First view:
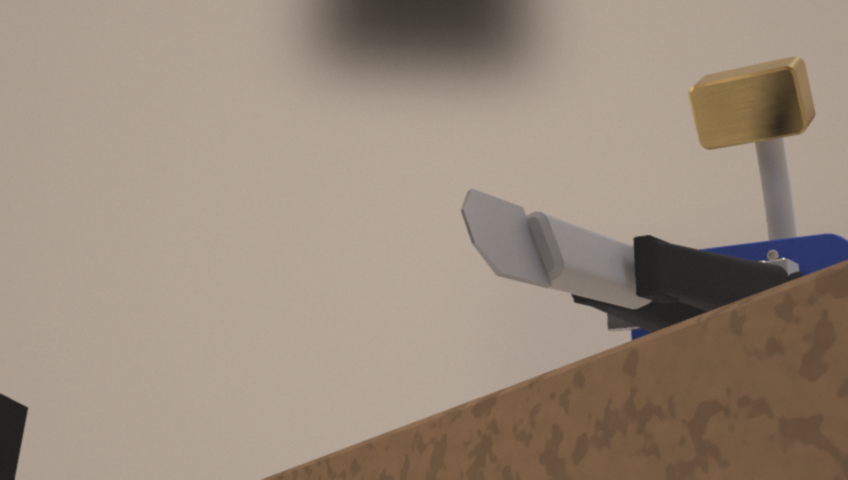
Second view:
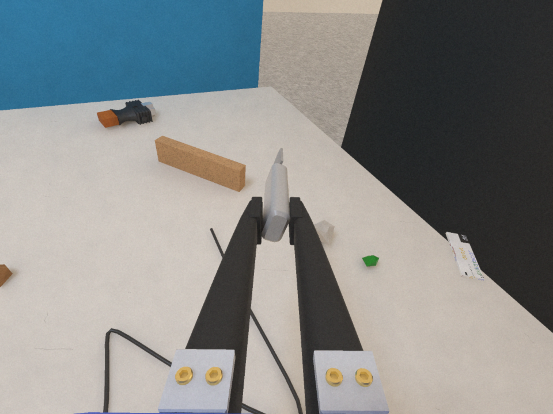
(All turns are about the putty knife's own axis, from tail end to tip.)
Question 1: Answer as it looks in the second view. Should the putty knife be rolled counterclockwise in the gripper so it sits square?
yes
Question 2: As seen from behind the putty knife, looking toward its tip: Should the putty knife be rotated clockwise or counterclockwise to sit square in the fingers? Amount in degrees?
counterclockwise, 19.7°
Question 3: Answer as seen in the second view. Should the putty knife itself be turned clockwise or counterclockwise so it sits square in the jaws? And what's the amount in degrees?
counterclockwise, 19.7°
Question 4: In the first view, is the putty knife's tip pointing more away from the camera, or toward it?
toward
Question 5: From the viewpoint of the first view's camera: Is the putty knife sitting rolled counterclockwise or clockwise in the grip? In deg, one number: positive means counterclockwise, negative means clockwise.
19.7
